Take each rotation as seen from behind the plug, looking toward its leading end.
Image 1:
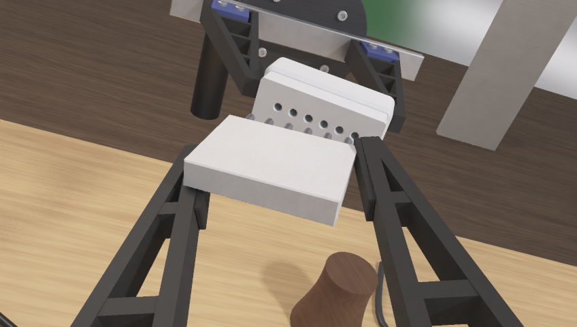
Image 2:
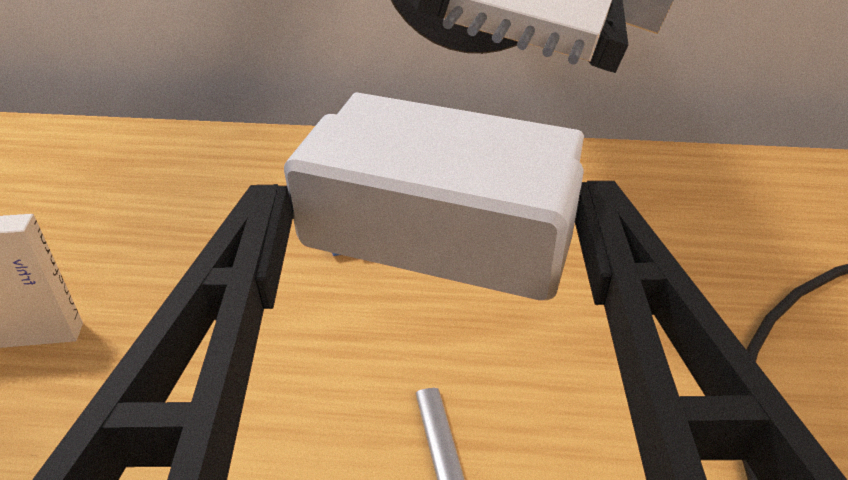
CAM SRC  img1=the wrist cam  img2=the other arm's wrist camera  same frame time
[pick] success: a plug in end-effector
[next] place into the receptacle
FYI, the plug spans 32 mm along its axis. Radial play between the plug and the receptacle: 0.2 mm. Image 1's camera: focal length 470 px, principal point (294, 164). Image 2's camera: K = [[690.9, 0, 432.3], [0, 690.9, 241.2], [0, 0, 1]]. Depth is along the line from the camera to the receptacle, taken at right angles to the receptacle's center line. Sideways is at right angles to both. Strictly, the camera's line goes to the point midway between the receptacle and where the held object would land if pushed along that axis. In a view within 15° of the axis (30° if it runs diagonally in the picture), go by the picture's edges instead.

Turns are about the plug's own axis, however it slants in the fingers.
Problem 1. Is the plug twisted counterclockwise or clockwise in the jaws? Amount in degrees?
clockwise, 10°
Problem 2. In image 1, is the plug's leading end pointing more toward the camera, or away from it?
away
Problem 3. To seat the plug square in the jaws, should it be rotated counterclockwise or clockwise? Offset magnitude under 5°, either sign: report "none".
counterclockwise
